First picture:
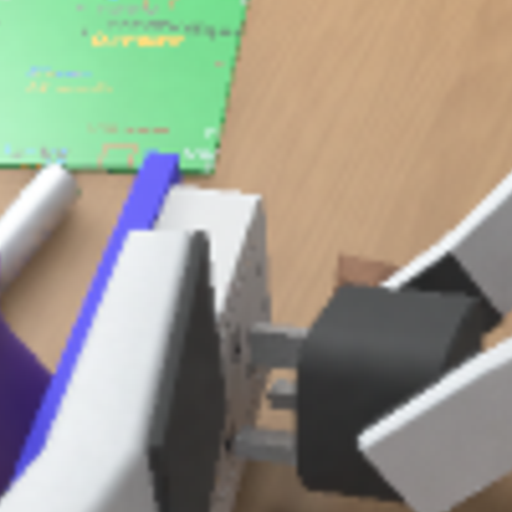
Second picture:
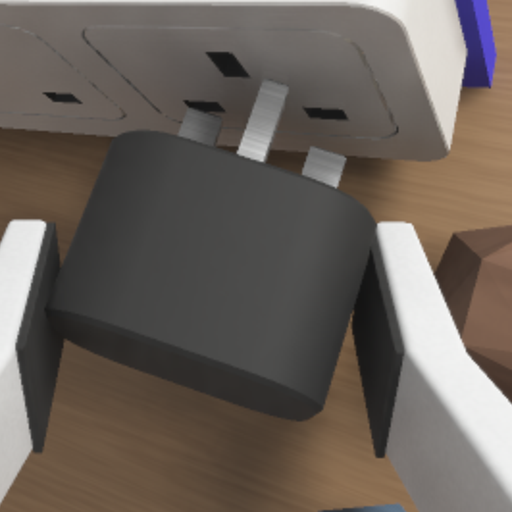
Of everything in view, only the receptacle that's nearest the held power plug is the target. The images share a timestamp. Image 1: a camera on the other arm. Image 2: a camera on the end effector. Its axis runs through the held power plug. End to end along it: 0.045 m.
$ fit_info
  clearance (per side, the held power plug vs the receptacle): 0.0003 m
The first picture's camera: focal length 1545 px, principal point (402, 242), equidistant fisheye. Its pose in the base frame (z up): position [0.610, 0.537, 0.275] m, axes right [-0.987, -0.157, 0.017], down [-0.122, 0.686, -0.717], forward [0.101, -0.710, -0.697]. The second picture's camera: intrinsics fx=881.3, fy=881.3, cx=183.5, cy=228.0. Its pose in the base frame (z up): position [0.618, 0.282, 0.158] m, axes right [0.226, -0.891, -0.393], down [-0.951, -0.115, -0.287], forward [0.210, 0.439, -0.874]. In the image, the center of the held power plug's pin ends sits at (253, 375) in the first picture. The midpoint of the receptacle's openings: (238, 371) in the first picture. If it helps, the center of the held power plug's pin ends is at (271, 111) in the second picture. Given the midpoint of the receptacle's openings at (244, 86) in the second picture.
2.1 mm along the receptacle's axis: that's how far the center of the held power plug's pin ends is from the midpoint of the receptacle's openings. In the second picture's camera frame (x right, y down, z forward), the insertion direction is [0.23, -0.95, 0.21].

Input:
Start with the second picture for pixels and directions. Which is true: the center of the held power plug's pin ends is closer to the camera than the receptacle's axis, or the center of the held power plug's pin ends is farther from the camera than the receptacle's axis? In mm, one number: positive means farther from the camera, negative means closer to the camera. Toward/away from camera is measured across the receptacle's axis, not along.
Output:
3.1
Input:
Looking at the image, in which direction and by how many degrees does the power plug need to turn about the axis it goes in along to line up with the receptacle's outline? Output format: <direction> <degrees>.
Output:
counterclockwise 22
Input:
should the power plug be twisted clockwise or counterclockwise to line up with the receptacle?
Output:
counterclockwise
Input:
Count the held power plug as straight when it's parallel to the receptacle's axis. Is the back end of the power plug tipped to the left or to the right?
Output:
left
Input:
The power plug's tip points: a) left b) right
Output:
b
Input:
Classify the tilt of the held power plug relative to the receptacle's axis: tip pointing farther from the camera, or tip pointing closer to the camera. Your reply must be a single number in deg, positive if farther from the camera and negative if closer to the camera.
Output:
4
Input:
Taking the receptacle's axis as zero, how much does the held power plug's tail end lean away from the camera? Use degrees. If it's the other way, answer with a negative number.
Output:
-4
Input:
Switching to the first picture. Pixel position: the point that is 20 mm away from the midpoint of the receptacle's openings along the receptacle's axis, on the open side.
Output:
(334, 384)
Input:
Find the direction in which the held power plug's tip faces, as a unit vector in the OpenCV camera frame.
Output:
[-0.97, -0.10, 0.22]
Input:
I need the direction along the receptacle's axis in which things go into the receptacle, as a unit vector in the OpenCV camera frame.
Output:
[-0.99, -0.12, 0.10]
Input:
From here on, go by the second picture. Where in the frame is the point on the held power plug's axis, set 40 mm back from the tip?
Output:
(190, 343)
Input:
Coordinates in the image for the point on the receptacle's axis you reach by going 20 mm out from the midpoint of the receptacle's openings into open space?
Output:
(217, 204)
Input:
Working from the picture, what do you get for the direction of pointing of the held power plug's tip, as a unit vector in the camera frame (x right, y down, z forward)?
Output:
[0.33, -0.91, 0.27]
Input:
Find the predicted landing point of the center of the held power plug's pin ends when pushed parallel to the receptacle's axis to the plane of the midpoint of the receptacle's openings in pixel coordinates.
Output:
(273, 99)
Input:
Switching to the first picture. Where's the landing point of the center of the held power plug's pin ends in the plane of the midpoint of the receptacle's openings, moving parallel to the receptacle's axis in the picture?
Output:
(243, 374)
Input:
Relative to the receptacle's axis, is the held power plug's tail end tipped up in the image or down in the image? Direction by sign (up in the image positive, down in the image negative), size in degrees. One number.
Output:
1
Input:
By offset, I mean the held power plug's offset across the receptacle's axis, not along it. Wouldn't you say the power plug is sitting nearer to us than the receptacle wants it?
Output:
No
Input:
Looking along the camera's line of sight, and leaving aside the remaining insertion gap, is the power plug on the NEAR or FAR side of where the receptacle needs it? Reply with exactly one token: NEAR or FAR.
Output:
FAR
